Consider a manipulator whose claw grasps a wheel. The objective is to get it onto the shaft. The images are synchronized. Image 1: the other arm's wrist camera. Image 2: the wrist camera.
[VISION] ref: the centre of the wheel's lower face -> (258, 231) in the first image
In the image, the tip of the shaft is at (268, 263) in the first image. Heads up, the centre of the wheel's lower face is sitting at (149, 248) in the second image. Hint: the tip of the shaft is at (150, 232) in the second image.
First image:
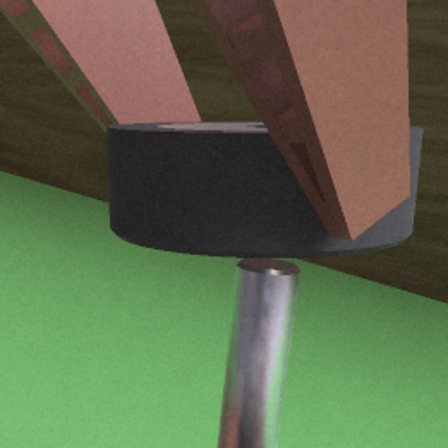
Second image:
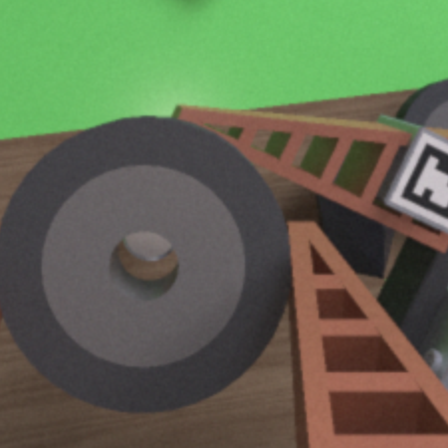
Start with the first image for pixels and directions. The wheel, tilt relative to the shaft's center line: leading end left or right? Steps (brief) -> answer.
Leading end at (258, 231)
10 mm back along its center line: (261, 153)
If it were straight, that would be at (267, 153)
The difference has a component of 6.2 px left
At about 7.78 px/mm, that's 6.2 / 7.78 = 0.8 mm
Its rear end leans asin(0.8 / 10) = 5° that way, so its leading end points right
=> Right
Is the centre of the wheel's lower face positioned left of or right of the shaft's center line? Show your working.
Leading end at (258, 231), shaft at (268, 263)
Gap along the axis ≈ 4.3 mm
Pushed straight on, it lands at (255, 263)
Its miss has a component of 13.6 px left
Scale that way ≈ 7.38 px/mm
Offset = 13.6 / 7.38 = 1.8 mm
=> Left
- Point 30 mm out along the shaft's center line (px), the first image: (298, 21)
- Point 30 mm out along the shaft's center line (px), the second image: (147, 254)
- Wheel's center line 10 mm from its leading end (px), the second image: (145, 261)
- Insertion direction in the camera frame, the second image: [-0.08, 0.04, 1.00]
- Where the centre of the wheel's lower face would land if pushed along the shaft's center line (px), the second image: (149, 245)
